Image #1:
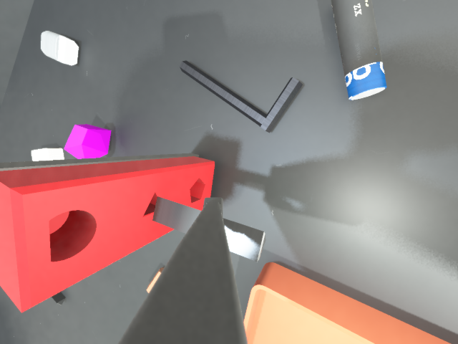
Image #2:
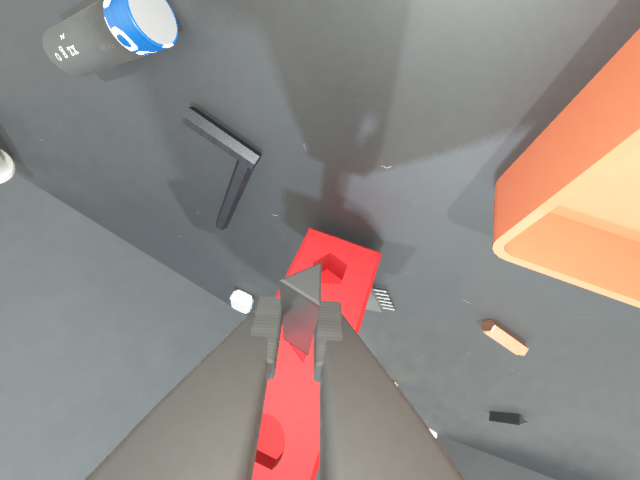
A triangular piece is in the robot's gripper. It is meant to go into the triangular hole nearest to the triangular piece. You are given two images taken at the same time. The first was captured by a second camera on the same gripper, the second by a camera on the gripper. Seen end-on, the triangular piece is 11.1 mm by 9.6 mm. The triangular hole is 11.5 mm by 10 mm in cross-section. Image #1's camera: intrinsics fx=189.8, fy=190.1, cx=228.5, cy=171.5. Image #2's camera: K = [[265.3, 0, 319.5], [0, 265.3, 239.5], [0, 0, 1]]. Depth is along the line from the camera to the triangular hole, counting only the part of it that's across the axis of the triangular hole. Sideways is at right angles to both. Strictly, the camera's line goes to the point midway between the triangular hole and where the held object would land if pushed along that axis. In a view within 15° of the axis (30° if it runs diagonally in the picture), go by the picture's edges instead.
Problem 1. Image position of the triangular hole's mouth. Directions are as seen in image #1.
(154, 205)

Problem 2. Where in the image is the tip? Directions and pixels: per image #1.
(159, 207)

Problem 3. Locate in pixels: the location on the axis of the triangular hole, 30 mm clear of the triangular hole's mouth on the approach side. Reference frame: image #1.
(208, 228)

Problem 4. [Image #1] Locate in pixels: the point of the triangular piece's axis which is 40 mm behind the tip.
(240, 236)

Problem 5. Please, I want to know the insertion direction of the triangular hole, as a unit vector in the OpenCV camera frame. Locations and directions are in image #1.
[-0.88, -0.22, 0.42]

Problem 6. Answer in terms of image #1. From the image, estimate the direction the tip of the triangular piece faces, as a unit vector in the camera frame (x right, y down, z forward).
[-0.91, -0.21, 0.35]

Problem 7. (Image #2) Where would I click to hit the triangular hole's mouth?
(300, 341)

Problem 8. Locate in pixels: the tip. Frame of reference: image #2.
(300, 340)

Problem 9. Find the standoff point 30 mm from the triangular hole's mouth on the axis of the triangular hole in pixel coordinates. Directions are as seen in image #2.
(300, 322)

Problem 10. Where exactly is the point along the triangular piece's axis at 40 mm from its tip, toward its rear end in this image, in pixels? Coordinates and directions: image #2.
(305, 296)

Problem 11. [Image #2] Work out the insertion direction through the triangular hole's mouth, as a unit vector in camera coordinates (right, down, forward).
[-0.06, 0.52, 0.85]

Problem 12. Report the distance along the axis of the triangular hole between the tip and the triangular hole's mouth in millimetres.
3 mm

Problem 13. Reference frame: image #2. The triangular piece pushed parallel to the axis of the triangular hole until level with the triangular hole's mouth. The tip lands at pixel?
(300, 341)

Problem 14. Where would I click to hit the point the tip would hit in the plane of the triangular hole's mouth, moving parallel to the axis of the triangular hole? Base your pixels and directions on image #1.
(154, 205)

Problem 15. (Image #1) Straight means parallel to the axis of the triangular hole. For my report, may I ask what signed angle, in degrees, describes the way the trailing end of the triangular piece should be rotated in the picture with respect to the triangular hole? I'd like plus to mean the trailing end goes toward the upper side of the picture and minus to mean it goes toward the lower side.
-2°

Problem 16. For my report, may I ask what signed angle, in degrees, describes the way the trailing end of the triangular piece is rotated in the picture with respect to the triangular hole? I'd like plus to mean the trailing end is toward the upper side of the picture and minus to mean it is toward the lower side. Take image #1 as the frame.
+2°

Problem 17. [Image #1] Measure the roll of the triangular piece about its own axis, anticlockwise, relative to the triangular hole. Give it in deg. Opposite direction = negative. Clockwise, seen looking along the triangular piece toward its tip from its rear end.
+19

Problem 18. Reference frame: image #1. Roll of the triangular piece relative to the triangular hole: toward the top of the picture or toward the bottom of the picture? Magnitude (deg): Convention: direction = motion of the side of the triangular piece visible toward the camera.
down, 19°

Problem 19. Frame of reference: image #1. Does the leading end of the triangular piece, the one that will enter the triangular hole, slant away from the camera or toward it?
toward

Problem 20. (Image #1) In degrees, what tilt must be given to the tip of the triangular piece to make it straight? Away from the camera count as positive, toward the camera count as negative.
+4°

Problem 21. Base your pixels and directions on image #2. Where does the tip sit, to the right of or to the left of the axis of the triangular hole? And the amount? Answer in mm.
0 mm

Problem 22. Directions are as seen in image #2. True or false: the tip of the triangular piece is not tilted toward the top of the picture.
True

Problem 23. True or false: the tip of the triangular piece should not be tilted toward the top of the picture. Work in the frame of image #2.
False
